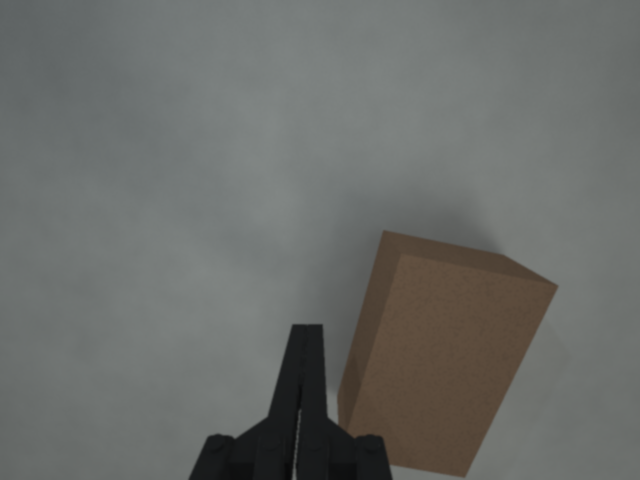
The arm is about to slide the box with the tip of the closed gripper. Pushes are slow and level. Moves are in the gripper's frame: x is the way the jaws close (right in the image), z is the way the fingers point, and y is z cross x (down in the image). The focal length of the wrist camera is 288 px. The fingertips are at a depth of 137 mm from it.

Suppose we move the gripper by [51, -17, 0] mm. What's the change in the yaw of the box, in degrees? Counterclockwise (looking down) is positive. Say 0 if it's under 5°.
-22

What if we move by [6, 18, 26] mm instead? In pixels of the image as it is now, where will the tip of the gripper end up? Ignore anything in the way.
[321, 334]

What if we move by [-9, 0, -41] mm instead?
[273, 406]

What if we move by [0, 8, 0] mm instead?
[308, 347]

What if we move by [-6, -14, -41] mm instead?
[279, 370]

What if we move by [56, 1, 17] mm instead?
[414, 316]

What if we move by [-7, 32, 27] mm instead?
[300, 353]

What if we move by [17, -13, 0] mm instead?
[343, 310]
